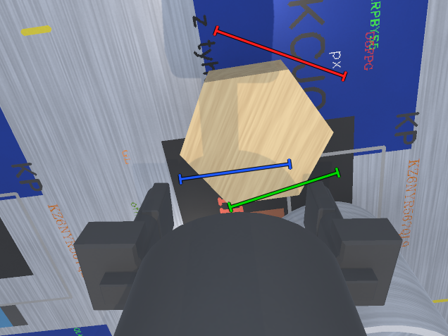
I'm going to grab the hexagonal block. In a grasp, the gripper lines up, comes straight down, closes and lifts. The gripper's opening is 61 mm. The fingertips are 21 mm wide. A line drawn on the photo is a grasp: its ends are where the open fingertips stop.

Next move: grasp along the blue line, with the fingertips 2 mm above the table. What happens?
A finger hits the hexagonal block on the way in.
